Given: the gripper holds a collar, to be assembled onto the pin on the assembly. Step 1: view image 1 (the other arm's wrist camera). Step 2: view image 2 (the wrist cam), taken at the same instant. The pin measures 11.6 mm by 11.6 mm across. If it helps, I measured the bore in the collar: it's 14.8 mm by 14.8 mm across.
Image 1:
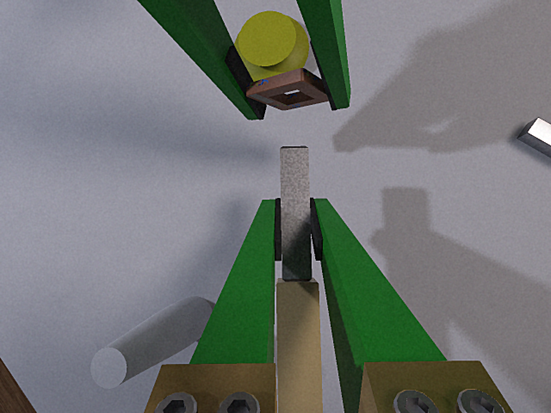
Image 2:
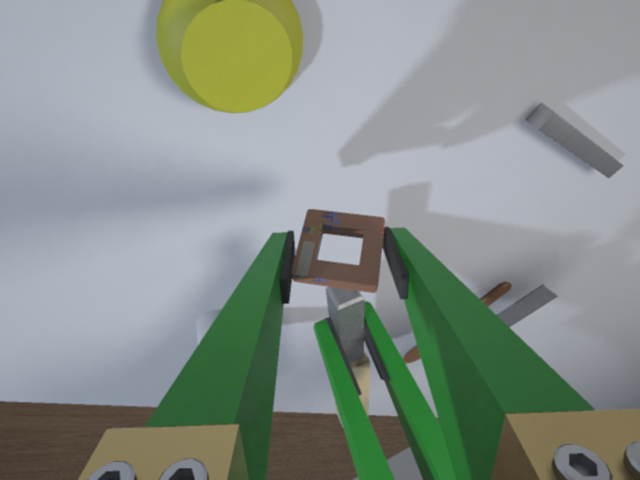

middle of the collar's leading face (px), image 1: (291, 98)
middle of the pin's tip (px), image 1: (293, 149)
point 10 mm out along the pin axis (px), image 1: (293, 126)
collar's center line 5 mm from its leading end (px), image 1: (291, 86)
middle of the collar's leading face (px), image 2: (340, 252)
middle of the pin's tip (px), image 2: (344, 291)
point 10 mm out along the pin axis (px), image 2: (343, 276)
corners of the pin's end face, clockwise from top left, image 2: (328, 287), (349, 278), (360, 296), (338, 305)
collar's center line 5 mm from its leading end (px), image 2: (340, 244)
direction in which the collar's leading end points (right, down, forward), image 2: [0.03, 0.61, 0.79]
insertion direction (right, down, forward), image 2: [0.07, 0.68, 0.73]
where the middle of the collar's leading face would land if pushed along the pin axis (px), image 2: (342, 289)
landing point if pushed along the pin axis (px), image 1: (292, 150)

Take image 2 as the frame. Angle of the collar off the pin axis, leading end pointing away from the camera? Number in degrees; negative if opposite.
5.5

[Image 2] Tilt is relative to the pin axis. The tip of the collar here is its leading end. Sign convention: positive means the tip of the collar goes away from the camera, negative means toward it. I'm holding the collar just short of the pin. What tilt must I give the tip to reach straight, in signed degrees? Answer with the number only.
-5.5

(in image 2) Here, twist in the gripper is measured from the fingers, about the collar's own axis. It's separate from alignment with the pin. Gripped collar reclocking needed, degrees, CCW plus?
+11.8°

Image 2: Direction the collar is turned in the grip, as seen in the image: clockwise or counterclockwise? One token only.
clockwise

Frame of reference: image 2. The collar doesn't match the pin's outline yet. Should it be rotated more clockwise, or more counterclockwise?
It should be rotated more counterclockwise.

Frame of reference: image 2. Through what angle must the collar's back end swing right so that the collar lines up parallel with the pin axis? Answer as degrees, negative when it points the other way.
-2.4

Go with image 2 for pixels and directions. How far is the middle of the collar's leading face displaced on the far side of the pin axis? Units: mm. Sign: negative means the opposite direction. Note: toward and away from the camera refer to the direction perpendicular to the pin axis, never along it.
1.0

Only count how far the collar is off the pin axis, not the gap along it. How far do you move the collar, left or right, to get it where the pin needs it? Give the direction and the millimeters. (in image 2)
0.7 mm right

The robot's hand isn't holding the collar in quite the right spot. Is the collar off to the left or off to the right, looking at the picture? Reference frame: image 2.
It's off to the left.

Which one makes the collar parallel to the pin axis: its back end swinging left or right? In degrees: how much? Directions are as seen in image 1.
0.3° left

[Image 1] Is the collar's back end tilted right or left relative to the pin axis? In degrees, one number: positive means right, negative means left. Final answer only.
0.3

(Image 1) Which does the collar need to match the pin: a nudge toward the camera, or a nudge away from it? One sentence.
It needs a nudge toward the camera.
